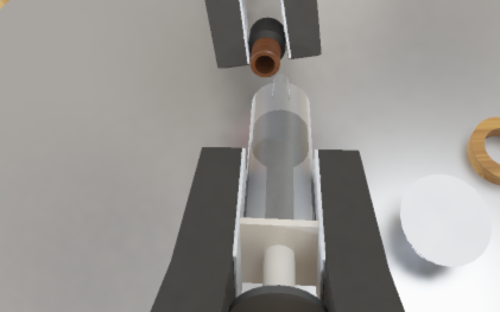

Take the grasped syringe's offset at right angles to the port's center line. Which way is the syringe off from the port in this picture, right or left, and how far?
Right, 4.9 mm

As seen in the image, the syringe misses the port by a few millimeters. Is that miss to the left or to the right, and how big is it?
To the right, 4.9 mm

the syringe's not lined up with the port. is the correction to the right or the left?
to the left

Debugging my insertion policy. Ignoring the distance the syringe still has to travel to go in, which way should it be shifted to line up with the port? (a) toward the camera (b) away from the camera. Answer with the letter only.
a

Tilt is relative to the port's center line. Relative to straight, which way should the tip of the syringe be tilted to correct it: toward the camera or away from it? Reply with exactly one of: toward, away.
away

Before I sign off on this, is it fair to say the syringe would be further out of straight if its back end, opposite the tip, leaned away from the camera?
Yes

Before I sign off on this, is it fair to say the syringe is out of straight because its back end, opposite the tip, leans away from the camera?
Yes
